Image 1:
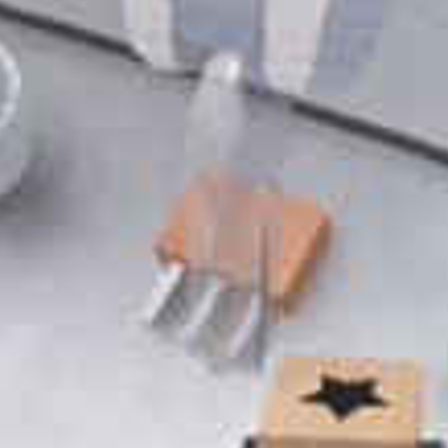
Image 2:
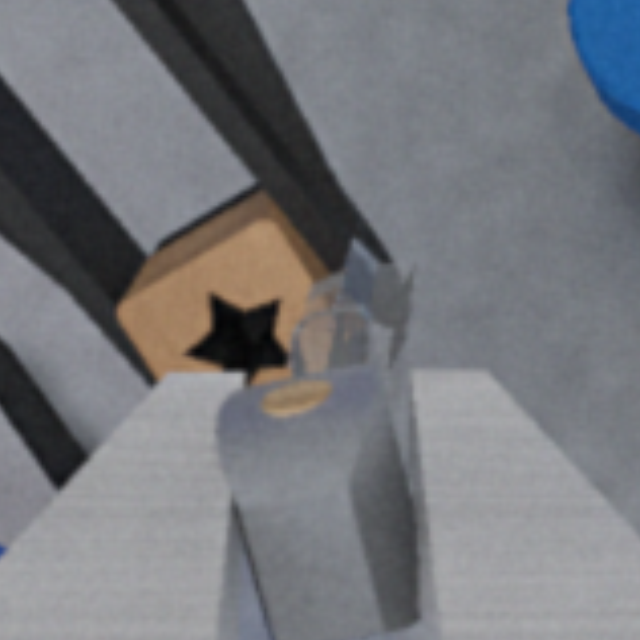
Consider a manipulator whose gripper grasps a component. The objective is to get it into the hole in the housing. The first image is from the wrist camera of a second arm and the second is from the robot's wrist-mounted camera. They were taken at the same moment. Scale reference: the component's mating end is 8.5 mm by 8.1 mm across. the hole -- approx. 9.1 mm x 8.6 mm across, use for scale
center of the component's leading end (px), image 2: (367, 289)
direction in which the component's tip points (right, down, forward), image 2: [0.08, -0.28, 0.96]
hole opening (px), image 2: (241, 342)
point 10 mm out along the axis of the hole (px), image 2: (229, 377)
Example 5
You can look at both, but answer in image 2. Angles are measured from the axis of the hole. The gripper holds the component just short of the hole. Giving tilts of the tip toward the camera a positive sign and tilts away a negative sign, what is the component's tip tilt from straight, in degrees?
+5°
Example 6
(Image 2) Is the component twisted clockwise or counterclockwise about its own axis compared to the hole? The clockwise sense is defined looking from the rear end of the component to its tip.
clockwise
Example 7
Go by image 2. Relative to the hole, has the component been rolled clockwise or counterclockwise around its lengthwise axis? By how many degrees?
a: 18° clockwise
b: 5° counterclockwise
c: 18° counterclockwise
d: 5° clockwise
a
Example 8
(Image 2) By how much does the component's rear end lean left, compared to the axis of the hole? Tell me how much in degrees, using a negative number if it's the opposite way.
1
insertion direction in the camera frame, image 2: [0.05, -0.21, 0.98]
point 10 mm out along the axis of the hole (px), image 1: (346, 304)
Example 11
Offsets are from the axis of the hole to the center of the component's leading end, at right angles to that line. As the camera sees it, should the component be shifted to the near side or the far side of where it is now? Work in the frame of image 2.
the far side
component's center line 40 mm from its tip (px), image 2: (325, 500)
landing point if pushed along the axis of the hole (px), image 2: (368, 280)
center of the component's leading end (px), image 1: (230, 360)
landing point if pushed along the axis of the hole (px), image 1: (231, 384)
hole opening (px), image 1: (345, 395)
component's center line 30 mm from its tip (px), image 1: (245, 57)
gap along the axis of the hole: 2.8 mm
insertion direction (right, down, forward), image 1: [-0.05, 0.90, 0.43]
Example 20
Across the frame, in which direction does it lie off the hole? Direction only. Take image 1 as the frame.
left
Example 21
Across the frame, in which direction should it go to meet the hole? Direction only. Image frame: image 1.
right
